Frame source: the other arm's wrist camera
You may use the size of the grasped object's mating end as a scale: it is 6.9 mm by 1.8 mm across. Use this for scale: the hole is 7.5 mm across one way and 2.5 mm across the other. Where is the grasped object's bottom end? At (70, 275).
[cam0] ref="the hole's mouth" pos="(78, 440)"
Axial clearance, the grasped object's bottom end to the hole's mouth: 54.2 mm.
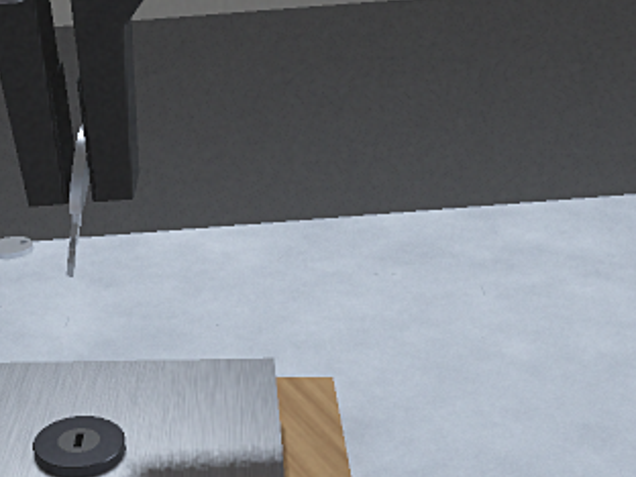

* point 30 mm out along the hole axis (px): (68, 353)
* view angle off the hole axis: 55.9 degrees
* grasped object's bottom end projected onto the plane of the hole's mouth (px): (87, 439)
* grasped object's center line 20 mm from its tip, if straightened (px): (62, 204)

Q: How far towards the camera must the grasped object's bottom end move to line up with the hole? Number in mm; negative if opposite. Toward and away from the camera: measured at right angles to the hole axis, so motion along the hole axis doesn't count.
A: 0.0

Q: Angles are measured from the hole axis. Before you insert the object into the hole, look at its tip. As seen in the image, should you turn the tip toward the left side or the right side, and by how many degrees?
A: The right side, 11.4 degrees

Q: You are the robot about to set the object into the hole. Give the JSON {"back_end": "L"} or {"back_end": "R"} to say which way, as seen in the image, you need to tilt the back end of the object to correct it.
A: {"back_end": "L"}

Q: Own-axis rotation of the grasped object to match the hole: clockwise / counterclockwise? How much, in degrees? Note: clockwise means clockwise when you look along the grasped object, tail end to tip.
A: Unclear from this view: somewhere between 14.0 degrees clockwise and 24.0 degrees counterclockwise. I'd look again from closer, or from another side.

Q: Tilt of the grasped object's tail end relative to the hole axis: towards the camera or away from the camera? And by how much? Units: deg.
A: towards, 2.2 degrees
